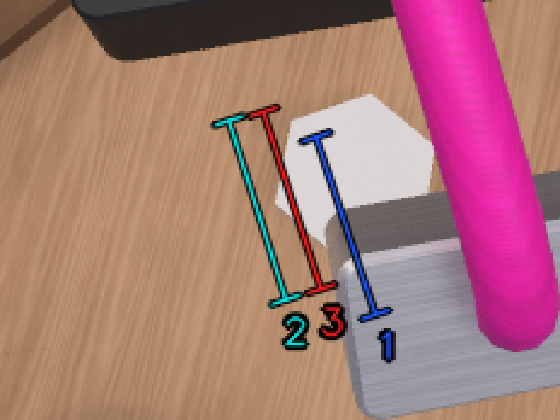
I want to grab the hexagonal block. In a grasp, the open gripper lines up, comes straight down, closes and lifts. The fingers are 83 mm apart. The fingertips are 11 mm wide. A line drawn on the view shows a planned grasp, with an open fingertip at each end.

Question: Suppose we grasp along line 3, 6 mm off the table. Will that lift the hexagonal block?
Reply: No.
